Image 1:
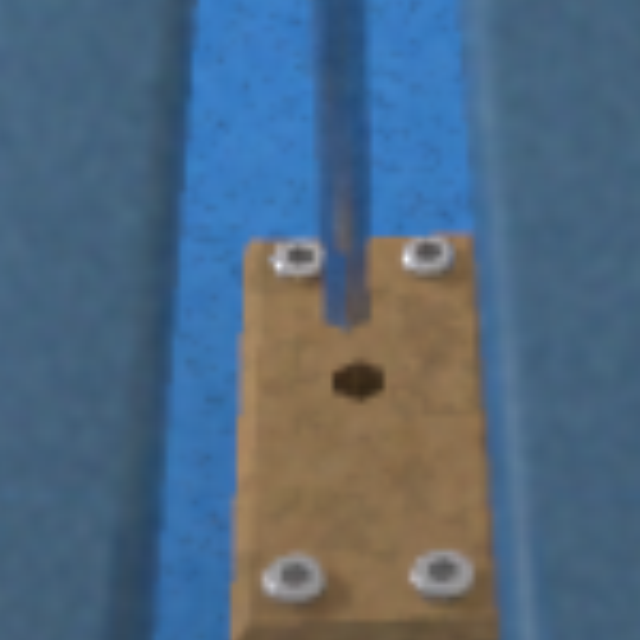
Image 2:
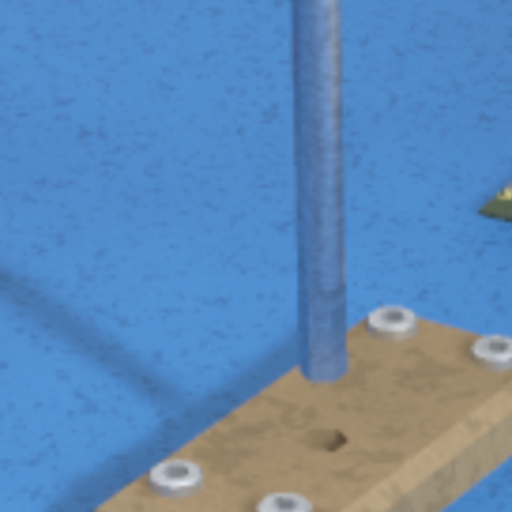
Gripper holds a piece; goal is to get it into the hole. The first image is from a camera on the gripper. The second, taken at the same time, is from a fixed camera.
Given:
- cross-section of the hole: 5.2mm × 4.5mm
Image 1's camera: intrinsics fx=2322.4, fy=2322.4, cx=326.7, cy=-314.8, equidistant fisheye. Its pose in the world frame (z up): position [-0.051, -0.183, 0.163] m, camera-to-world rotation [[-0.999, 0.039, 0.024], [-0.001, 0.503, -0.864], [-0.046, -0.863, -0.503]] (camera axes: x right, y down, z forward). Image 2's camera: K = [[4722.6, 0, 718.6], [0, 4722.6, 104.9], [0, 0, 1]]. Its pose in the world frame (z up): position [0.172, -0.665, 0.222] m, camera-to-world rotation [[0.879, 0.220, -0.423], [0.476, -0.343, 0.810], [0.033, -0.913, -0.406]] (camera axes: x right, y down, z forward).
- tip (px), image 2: (323, 374)
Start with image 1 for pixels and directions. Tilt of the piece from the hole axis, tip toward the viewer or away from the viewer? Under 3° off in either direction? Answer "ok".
ok
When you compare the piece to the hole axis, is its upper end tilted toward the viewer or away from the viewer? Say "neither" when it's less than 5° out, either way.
neither
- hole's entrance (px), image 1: (359, 380)
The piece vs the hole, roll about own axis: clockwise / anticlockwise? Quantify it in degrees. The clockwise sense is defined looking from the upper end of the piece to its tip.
Can't tell exactly from this view: probably between 17.0° clockwise and 11.0° anticlockwise. I'd look again from closer, or from another side.
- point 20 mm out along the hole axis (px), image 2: (322, 252)
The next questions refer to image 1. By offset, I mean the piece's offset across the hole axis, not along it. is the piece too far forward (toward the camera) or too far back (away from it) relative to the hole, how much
too far back, 1.0 mm
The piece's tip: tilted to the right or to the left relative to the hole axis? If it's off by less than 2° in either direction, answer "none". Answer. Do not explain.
none
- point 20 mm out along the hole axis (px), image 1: (350, 221)
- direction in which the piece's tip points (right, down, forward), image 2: [-0.01, 0.92, 0.40]
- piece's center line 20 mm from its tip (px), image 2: (319, 183)
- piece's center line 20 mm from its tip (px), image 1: (342, 146)
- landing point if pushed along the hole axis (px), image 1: (350, 373)
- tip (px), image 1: (347, 314)
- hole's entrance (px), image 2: (322, 439)
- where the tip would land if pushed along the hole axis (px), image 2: (323, 445)
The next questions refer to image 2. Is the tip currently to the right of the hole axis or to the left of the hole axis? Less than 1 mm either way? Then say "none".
none
